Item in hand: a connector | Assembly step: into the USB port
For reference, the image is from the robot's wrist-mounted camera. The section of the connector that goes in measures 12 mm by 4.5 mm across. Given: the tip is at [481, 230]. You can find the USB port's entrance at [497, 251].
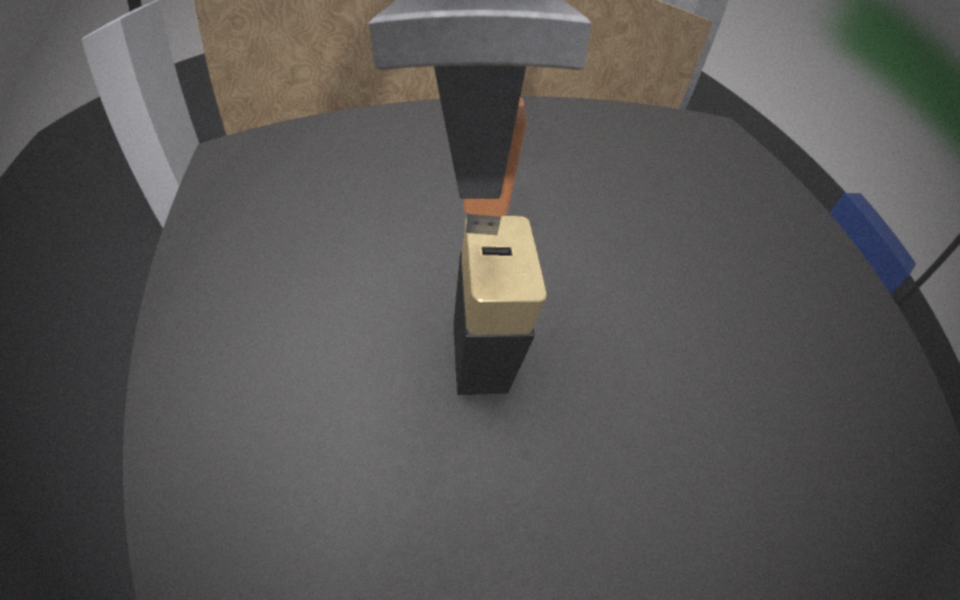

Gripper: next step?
Twist the connector 5° counterclockwise, as seen from its tail end. Shift the connector 7 mm right and 2 mm away from the camera. Then push it straight in.
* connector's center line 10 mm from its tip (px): [484, 210]
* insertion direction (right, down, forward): [-0.11, 0.58, 0.81]
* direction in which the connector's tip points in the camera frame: [-0.11, 0.58, 0.81]
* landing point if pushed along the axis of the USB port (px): [478, 251]
